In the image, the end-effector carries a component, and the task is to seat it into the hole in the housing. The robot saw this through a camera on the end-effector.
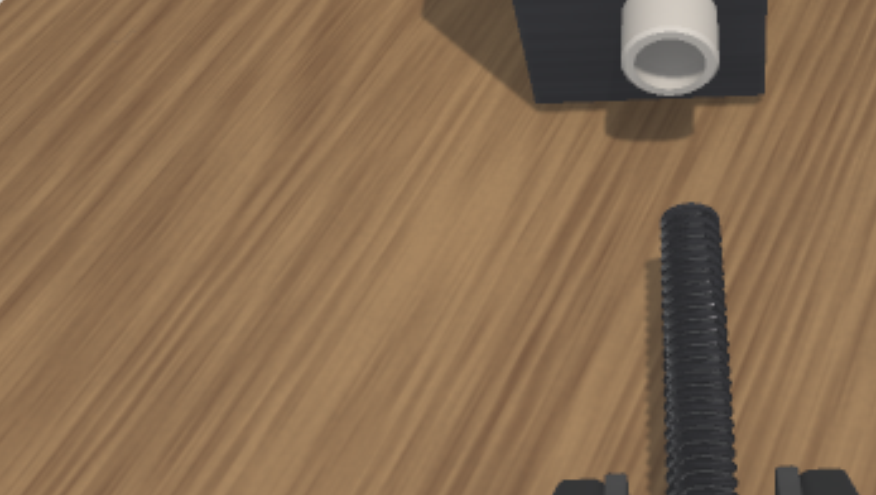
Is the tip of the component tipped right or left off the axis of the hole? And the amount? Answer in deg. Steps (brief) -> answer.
Tip at (690, 219)
20 mm back along its center line: (698, 408)
If it were straight, that would be at (694, 409)
The difference has a component of 4.2 px right
At about 11.75 px/mm, that's 4.2 / 11.75 = 0.4 mm
Its rear end leans asin(0.4 / 20) = 1° that way, so its tip points left
Final answer: left, 1°

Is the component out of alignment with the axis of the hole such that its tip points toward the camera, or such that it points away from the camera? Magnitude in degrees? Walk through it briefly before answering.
If it were straight, the component would be seen about 54° from end-on
It's seen about 53° from end-on
Its rear end leans 54 - 53 = 1° toward the camera, so its tip points away from the camera
Final answer: away, 1°

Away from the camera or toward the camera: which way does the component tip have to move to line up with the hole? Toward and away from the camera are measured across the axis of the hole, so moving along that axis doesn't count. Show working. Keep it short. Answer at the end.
Tip at (690, 219), hole at (669, 64)
Gap along the axis ≈ 16.7 mm
Pushed straight in, it lands at (687, 91)
Its miss has a component of 27.4 px away from the camera
Scale that way ≈ 6.59 px/mm
Offset = 27.4 / 6.59 = 4.2 mm
Final answer: toward

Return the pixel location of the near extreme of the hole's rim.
(669, 39)

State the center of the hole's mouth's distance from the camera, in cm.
11.2 cm

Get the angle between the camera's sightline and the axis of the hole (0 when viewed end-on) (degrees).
46°

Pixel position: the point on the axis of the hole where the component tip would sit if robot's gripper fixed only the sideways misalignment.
(671, 193)
